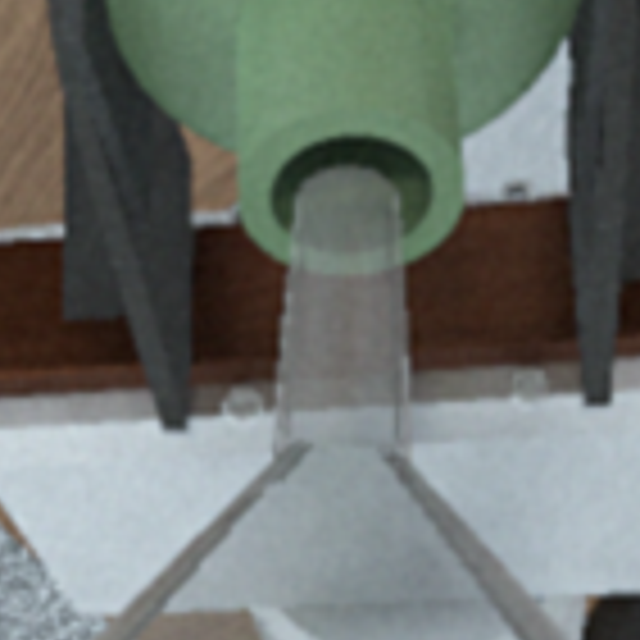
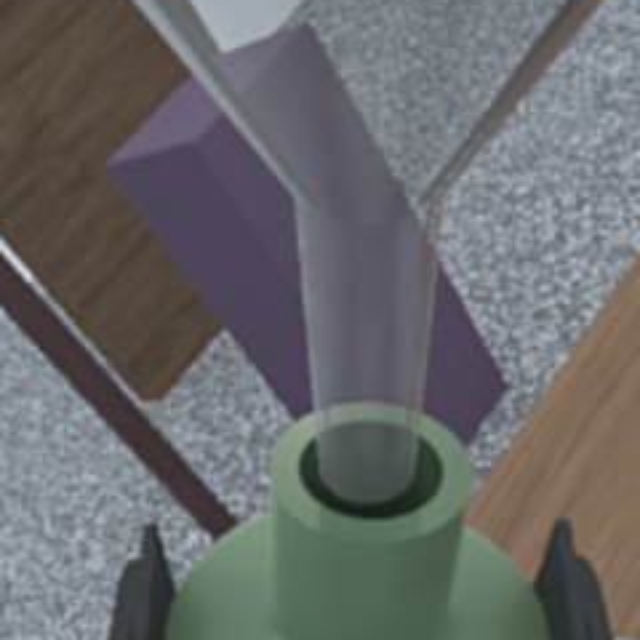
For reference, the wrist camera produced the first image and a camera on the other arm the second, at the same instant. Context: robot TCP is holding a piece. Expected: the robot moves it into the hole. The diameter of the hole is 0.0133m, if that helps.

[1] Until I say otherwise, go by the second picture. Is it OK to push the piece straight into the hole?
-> Not yet. Tilt the piece's rear end 3° right, pivoting on its tip. Then slide it straight in.
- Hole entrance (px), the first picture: (351, 196)
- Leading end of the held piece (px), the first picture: (347, 205)
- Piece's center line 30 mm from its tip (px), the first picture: (340, 512)
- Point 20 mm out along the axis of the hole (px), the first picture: (359, 392)
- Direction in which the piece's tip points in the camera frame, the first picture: [0.06, -0.86, 0.51]
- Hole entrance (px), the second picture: (370, 467)
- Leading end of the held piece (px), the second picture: (367, 469)
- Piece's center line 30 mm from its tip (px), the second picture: (369, 141)
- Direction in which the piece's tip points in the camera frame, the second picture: [0.03, 0.67, 0.74]
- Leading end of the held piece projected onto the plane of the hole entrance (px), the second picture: (367, 472)
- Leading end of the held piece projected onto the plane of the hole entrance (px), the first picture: (347, 202)
